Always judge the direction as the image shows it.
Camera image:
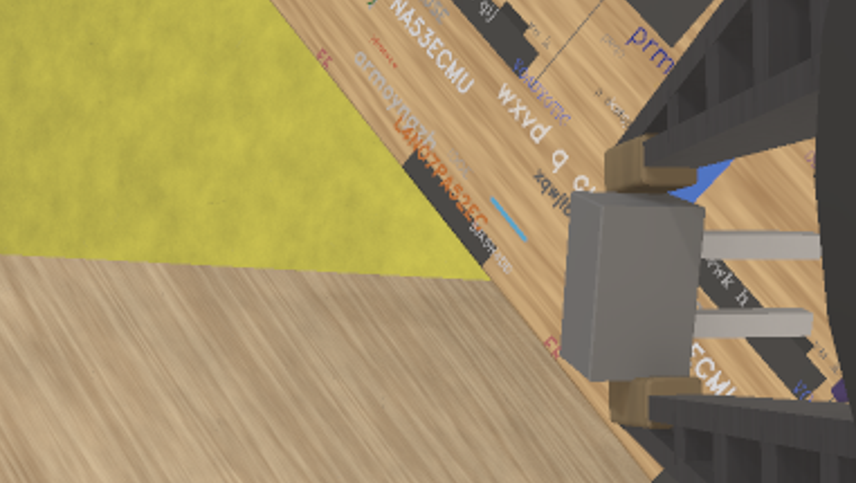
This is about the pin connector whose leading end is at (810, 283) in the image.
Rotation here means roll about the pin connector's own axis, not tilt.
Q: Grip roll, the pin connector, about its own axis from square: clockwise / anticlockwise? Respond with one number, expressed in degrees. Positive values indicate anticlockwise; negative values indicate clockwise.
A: -15
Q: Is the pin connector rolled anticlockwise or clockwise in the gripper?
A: clockwise
